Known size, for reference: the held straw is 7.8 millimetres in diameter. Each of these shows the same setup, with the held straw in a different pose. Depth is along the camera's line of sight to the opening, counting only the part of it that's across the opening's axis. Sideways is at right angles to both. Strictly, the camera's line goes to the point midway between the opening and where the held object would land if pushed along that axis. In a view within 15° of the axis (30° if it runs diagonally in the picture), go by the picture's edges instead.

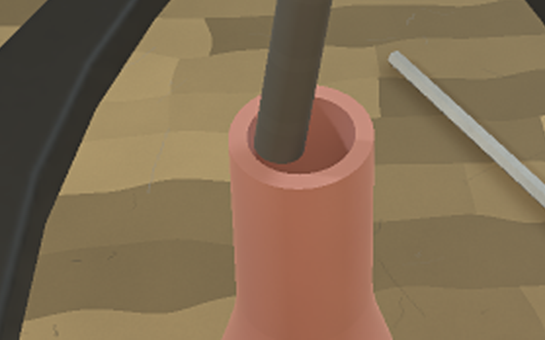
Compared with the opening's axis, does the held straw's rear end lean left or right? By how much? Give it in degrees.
right, 9°

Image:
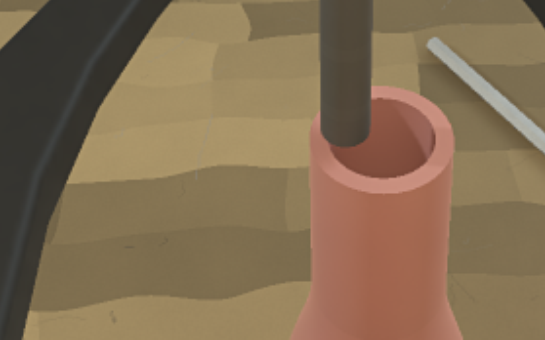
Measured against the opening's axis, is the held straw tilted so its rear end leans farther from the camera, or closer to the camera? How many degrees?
closer, 2°
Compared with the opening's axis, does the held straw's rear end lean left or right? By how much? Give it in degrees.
0°

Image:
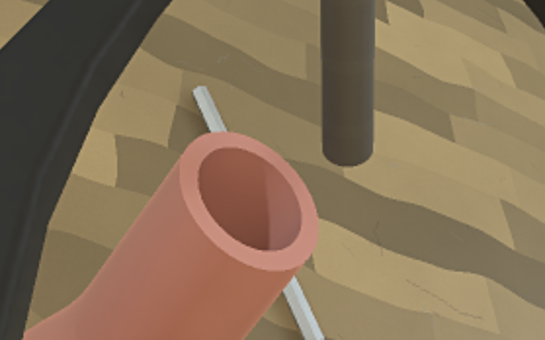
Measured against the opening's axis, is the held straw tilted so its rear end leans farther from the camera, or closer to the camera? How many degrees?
closer, 16°
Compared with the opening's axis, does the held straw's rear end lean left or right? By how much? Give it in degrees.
left, 29°

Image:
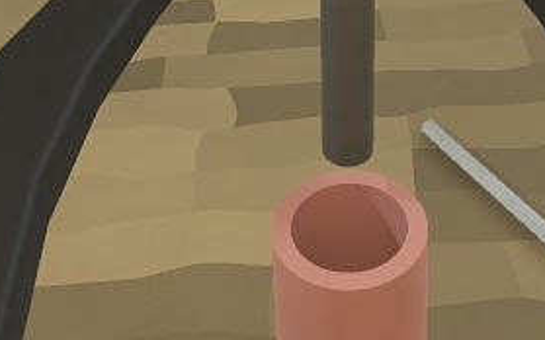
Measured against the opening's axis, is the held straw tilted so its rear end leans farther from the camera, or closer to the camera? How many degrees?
closer, 3°
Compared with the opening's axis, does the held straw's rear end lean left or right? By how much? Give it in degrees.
right, 1°

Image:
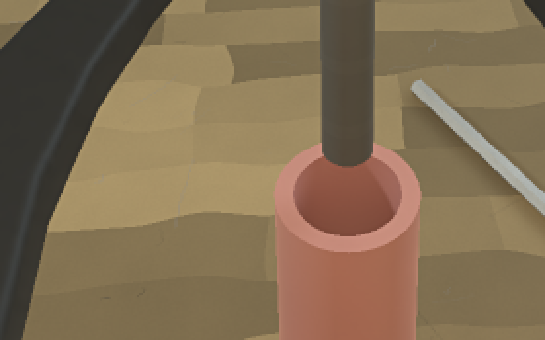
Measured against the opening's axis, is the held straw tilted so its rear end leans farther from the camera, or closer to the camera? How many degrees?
0°
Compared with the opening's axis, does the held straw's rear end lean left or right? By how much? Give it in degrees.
0°

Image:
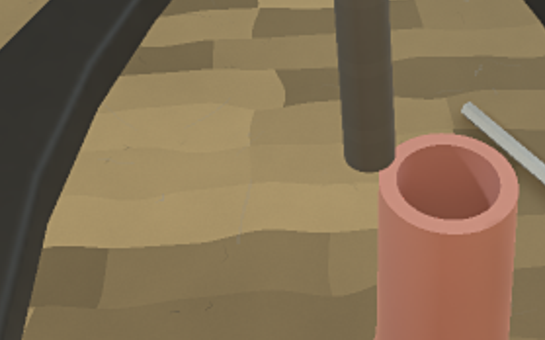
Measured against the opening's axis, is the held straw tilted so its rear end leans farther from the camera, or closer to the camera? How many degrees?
closer, 2°
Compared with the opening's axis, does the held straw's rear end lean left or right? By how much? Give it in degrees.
left, 3°

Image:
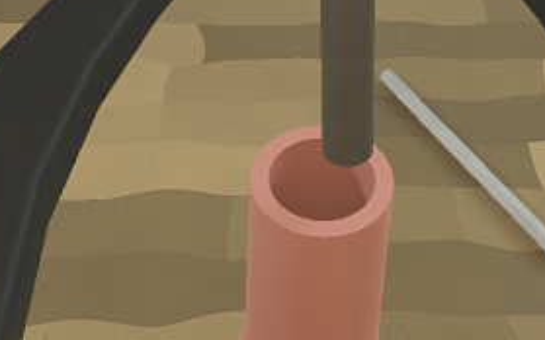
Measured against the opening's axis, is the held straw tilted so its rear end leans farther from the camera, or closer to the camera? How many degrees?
farther, 1°
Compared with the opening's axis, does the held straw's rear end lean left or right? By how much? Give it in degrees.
left, 4°
